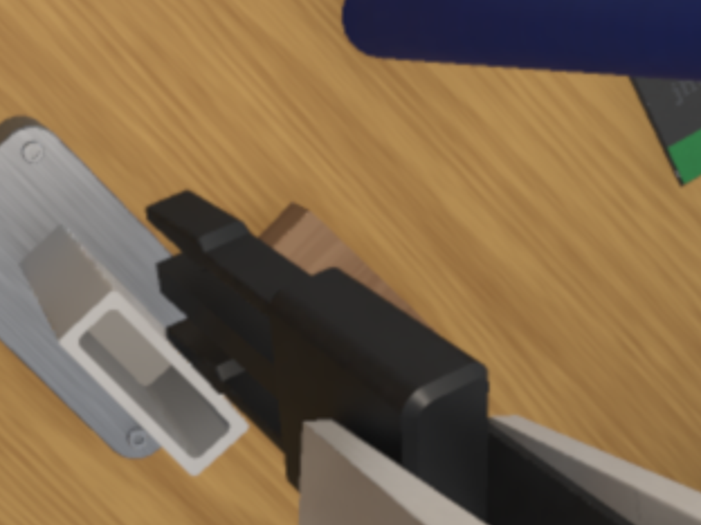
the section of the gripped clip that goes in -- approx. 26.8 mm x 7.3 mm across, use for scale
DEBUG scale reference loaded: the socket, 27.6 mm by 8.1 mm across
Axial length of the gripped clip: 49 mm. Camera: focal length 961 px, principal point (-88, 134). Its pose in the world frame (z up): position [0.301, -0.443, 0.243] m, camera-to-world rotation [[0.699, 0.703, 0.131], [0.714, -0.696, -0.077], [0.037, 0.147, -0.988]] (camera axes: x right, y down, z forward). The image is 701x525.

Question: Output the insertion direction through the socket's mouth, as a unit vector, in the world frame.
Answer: [0.00, 0.00, -1.00]
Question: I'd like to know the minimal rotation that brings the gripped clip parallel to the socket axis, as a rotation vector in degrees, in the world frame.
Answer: [3, -21, 0]
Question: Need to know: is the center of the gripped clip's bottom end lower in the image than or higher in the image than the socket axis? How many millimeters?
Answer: Higher, 19.9 mm
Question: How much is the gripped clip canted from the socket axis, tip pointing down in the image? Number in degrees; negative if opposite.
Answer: -12
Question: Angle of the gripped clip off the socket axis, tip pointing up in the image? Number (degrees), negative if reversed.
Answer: 12
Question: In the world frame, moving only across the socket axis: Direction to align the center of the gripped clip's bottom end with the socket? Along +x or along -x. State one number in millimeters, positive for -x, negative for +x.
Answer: -13.4
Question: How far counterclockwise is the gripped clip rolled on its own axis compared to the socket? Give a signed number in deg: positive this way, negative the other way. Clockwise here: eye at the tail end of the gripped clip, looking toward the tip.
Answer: -27
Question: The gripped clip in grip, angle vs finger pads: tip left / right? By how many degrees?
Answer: Left, 16 degrees
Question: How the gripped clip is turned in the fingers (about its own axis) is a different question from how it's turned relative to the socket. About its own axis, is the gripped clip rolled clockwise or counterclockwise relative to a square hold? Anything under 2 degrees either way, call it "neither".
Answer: Counterclockwise
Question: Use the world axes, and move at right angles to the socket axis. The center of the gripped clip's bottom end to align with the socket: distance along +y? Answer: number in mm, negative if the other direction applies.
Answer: -14.8
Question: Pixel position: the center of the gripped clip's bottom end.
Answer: (177, 267)
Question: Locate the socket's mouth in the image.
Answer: (155, 384)
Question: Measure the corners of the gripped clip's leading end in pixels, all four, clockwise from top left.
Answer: (144, 206), (189, 187), (208, 322), (166, 341)
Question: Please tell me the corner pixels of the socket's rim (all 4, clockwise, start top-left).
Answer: (74, 341), (113, 305), (234, 426), (195, 462)
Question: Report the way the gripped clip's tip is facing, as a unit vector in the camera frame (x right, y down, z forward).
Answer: [-0.32, -0.35, 0.88]
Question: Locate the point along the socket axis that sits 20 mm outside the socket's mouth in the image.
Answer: (198, 446)
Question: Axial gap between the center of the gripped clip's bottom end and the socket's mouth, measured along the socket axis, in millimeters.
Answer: 4.7 mm
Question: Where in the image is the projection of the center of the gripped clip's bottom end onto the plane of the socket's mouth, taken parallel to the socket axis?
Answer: (167, 258)
